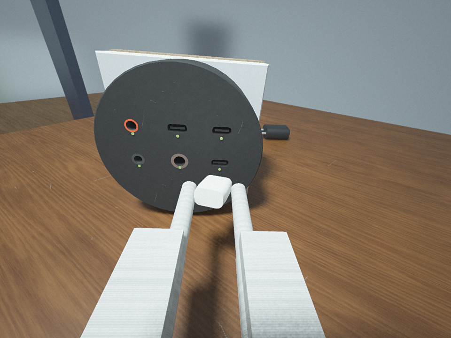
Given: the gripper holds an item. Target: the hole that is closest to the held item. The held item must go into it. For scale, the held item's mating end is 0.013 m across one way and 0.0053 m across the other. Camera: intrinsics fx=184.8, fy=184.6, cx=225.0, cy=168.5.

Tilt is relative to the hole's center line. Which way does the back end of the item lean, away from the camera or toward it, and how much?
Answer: Toward the camera, 15 degrees.
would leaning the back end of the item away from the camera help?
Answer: yes
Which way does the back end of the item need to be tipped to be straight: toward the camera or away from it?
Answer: The back end needs to be tipped away from the camera.
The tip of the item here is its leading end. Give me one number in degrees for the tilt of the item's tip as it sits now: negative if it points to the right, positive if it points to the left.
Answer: -15°
